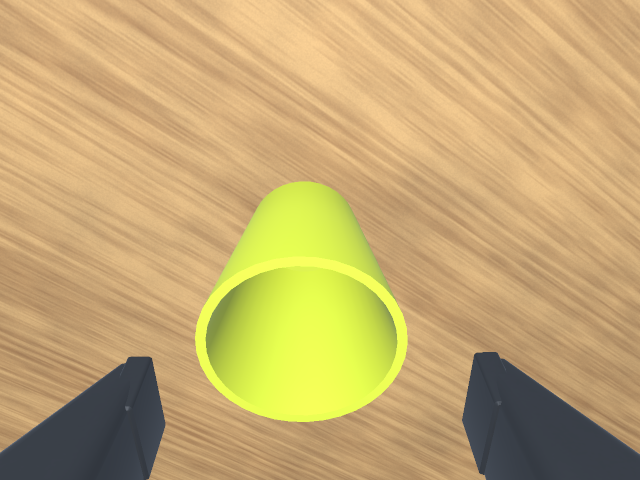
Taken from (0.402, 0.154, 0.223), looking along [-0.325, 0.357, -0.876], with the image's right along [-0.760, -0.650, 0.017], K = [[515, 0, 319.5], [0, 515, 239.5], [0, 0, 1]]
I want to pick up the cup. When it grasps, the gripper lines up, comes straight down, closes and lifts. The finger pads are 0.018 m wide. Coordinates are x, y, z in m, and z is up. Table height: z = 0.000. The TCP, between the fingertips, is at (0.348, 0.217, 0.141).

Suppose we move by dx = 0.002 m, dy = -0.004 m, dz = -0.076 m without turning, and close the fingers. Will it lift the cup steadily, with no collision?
No

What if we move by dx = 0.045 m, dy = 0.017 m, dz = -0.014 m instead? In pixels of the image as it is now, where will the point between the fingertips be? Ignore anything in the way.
(113, 292)
